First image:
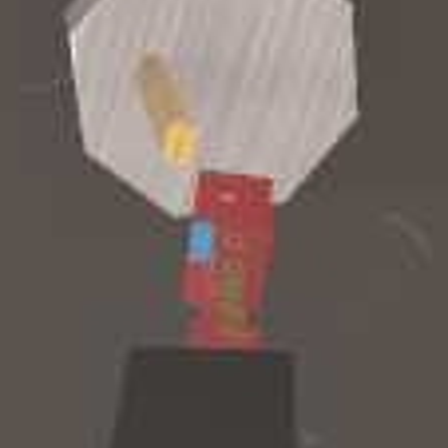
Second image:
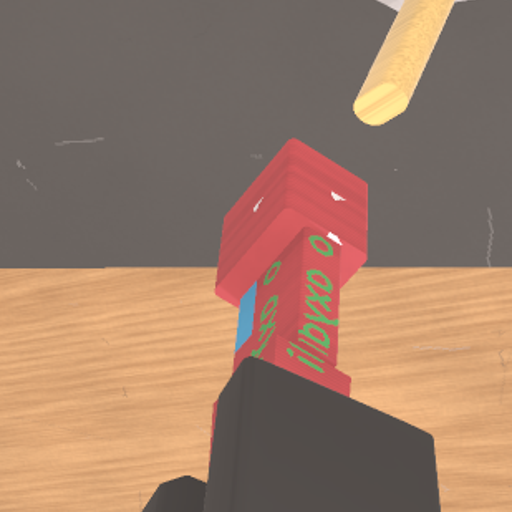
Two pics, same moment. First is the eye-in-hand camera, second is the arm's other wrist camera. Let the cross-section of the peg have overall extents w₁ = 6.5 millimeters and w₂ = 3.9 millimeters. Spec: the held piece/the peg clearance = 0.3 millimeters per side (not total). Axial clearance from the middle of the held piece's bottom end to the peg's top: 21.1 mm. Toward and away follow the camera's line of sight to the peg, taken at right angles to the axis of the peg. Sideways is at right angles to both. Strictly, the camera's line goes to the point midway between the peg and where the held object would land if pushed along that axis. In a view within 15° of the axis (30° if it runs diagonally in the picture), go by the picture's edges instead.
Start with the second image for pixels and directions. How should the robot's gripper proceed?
Tilt the held piece's rear end 12° left and 13° away from the camera, pivoting on its leading end. Twist it 10° clockwise, as seen from its rear end. Shift the held piece 3.4 mm right and 3.2 mm away from the camera. Then guide it straight on.
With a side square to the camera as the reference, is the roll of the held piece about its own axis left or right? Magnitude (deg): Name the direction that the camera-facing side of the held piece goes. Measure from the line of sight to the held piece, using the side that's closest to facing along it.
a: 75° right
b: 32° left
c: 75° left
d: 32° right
d
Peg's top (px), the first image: (178, 143)
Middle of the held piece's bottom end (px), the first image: (229, 212)
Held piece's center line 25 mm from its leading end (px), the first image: (221, 343)
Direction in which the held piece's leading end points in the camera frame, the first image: [0.05, -0.59, 0.81]
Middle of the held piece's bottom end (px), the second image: (295, 201)
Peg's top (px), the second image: (380, 104)
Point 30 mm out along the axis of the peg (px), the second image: (287, 302)
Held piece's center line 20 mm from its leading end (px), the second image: (285, 333)
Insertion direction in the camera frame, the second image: [0.32, -0.66, 0.68]
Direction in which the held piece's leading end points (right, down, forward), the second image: [0.05, -0.59, 0.81]
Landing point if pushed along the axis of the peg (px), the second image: (361, 68)
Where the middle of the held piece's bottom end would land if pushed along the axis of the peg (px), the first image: (206, 161)
